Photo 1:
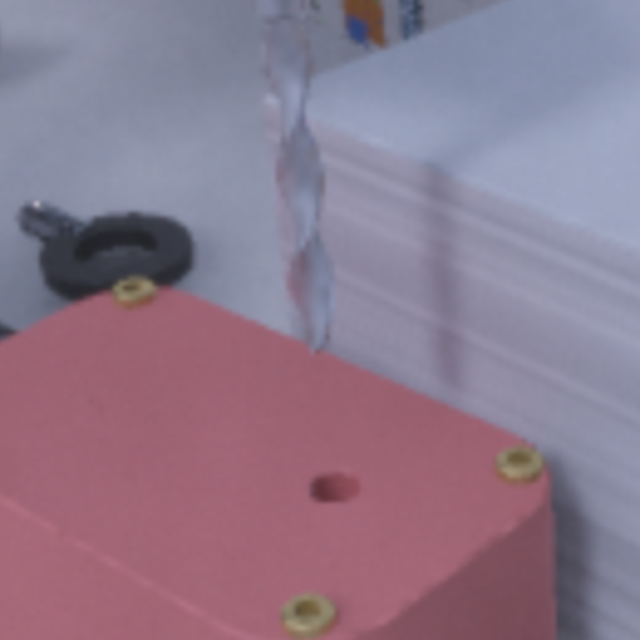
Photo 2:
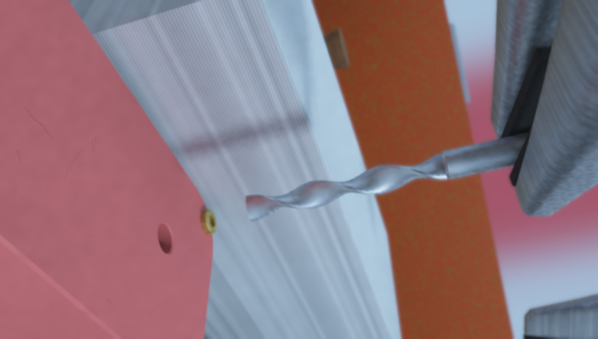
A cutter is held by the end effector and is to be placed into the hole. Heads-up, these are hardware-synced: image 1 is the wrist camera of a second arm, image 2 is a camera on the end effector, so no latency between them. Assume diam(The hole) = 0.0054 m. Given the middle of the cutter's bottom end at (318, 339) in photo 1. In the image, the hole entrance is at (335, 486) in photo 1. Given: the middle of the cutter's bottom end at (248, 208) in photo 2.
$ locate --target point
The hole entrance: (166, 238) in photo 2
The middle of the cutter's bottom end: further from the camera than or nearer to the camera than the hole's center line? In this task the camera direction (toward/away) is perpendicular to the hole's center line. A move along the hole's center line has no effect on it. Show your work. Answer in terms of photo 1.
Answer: Photo 1: leading end at (318, 339), hole at (335, 486)
Photo 2: leading end at (248, 208), hole at (166, 238)
Let g be the gap along the axis, d the offset away from photo 1's camera, and s the offset to the right in photo 1
s ≈ -0.1 mm
In photo 1 it looks 14.7 mm out along the axis: 0.82 g + 0.57 d = 14.7
In photo 2 it looks -2.0 mm across the axis (down is positive): -0.99 d - 0.13 s = -2.0
Solving: g = 16.5 mm, d = 2.0 mm
=> further
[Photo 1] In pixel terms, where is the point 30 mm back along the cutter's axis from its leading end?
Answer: (285, 51)
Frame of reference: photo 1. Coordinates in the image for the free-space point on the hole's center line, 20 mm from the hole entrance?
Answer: (316, 318)
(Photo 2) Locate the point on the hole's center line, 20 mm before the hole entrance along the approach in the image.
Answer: (270, 215)
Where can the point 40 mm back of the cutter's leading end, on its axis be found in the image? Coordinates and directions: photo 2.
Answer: (484, 157)
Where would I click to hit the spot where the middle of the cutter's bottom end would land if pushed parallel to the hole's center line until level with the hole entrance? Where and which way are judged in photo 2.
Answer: (163, 227)
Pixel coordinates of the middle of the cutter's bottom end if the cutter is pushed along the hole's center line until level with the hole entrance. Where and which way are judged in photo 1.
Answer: (333, 475)
